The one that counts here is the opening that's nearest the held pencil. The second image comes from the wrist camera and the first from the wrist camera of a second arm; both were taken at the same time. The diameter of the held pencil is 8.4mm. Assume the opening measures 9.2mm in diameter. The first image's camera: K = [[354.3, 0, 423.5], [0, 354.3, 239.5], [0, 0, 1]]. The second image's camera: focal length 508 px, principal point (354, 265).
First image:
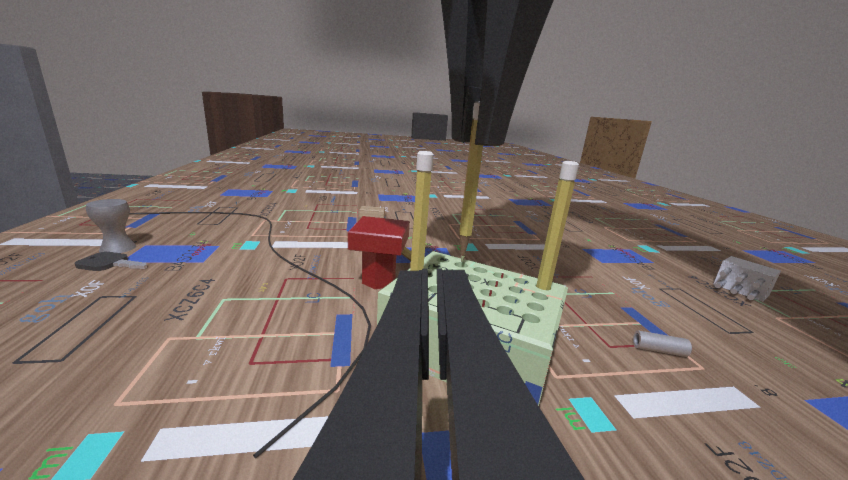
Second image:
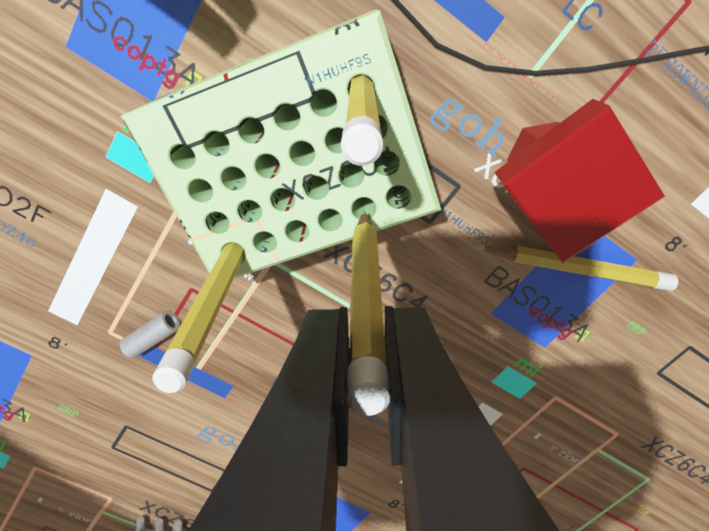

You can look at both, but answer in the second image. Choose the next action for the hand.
It's lined up and straight, so guide it straight in.
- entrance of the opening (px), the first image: (461, 264)
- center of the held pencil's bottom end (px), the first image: (461, 262)
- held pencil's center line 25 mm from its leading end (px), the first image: (466, 226)
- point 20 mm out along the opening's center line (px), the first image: (464, 236)
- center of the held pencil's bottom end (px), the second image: (364, 211)
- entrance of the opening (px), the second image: (363, 209)
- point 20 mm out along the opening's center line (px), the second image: (364, 231)
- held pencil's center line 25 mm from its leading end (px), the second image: (364, 239)
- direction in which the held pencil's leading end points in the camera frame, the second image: [0.01, -0.46, 0.89]
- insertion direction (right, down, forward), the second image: [0.01, -0.46, 0.89]
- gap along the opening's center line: 1.6 mm
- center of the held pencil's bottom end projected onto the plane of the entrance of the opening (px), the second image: (364, 210)
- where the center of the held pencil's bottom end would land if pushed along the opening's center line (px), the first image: (461, 264)

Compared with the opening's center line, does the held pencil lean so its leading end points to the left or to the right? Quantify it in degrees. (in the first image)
0 degrees
